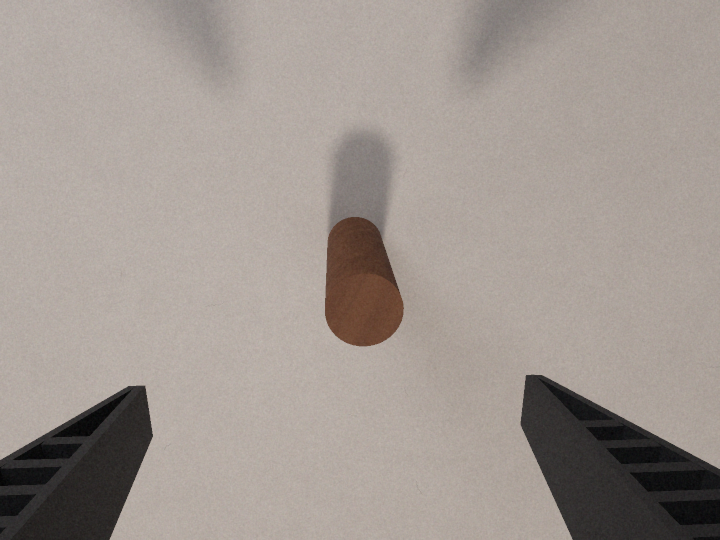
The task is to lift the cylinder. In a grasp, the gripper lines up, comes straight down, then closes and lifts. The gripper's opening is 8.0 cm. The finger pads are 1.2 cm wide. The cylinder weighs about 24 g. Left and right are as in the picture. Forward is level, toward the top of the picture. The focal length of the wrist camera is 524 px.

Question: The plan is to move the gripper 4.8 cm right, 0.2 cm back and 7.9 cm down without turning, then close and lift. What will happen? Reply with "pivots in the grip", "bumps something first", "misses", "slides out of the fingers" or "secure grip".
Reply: bumps something first

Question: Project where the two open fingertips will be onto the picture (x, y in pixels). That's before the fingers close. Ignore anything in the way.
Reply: [359, 284] and [578, 280]
